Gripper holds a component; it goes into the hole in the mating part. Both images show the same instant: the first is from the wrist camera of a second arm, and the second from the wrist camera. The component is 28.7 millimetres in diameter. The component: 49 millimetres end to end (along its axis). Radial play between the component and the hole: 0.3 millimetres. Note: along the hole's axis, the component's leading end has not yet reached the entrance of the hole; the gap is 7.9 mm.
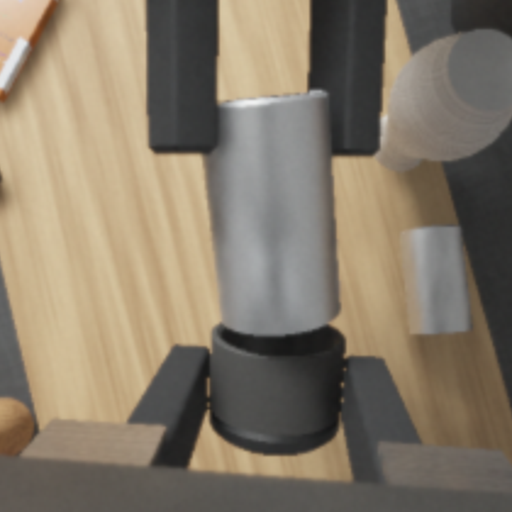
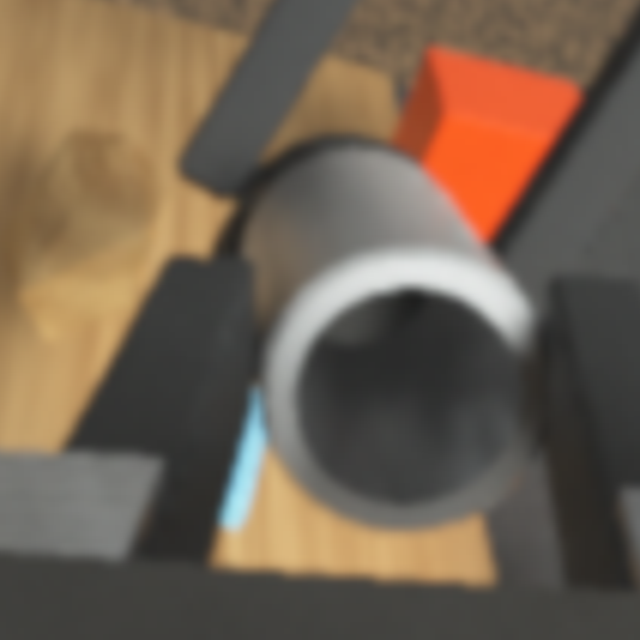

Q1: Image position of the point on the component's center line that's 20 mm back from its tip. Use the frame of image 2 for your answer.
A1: (372, 306)

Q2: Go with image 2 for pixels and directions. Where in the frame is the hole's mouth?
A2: (331, 288)

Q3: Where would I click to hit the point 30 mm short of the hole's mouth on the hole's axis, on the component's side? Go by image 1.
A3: (284, 215)

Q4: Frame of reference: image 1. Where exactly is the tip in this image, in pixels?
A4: (280, 311)

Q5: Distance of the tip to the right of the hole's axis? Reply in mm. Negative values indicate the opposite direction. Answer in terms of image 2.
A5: +2

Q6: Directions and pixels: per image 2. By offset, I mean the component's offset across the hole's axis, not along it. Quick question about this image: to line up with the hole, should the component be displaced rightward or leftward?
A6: It should be displaced leftward.

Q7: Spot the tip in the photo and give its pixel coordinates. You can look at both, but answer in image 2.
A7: (354, 259)

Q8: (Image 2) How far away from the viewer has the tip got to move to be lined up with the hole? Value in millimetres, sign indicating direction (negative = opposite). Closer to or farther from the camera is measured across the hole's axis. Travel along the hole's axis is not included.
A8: +7

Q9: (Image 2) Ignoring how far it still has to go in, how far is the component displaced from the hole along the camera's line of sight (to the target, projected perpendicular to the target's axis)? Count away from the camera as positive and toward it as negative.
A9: -7 mm

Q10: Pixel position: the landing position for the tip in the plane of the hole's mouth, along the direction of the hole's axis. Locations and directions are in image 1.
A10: (278, 342)

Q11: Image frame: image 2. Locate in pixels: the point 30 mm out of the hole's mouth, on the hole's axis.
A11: (315, 360)

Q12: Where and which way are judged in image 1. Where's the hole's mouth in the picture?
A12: (278, 333)

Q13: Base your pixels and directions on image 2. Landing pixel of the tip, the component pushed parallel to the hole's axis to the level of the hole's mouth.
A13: (357, 244)

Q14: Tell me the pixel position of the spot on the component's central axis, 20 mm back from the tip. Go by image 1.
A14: (273, 229)

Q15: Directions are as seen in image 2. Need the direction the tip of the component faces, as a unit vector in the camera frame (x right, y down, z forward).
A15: [-0.07, -0.13, 0.99]

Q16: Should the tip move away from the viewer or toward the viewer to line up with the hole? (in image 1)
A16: away
